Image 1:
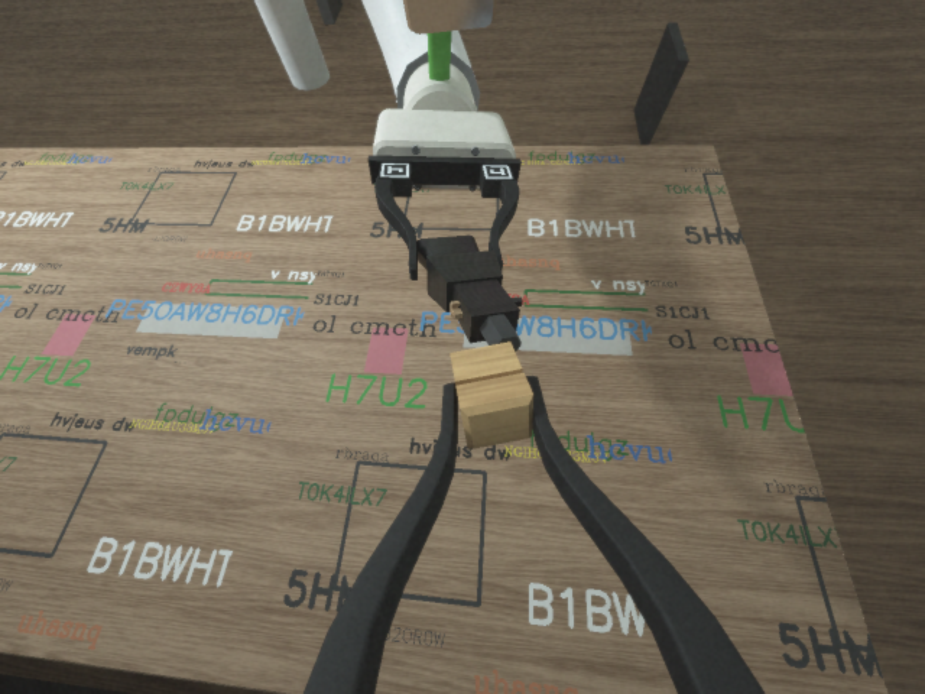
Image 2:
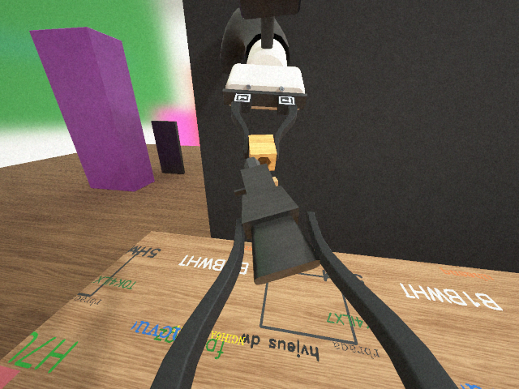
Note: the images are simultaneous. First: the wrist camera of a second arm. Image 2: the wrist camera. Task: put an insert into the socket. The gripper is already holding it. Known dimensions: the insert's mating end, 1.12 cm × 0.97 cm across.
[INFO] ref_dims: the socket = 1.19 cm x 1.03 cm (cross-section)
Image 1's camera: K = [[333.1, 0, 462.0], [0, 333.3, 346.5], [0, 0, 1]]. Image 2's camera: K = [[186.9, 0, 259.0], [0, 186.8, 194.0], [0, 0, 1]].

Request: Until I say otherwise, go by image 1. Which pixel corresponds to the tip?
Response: (507,347)
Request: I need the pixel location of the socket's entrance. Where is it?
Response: (482,368)
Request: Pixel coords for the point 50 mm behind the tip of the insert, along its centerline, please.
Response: (462,275)
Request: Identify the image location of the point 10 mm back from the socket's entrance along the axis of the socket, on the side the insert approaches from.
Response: (477,349)
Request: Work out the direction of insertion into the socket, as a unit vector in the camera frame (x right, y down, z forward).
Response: [0.14, 0.60, -0.79]
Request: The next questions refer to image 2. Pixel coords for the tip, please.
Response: (251,162)
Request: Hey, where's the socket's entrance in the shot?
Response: (263,162)
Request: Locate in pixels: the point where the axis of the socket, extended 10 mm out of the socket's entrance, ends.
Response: (264,172)
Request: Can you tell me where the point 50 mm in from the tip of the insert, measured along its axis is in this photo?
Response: (270,220)
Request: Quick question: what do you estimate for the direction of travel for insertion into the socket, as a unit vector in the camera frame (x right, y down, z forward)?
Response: [-0.09, -0.79, 0.60]
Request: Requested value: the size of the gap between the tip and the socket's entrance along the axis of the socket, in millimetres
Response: 2.9 mm
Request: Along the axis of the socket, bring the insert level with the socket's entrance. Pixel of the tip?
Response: (250,159)
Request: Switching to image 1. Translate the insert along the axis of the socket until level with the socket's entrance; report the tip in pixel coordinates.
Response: (510,353)
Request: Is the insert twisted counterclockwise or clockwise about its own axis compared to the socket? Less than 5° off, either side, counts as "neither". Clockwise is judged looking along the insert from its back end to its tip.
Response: Counterclockwise
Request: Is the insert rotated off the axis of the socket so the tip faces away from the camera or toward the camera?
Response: Away
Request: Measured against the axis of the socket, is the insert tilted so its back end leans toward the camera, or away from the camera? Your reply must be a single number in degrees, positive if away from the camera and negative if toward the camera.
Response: -5
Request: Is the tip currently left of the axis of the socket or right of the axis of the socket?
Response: Right
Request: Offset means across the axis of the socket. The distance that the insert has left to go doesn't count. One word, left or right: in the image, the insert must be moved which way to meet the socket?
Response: left
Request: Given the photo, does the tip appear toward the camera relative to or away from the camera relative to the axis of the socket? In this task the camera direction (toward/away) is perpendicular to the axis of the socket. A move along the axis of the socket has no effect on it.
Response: Toward
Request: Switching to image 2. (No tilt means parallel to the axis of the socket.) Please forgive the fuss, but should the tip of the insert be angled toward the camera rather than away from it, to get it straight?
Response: Yes
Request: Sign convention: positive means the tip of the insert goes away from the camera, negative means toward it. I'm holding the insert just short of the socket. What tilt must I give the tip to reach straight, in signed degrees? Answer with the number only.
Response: -3
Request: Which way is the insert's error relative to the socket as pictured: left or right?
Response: Left
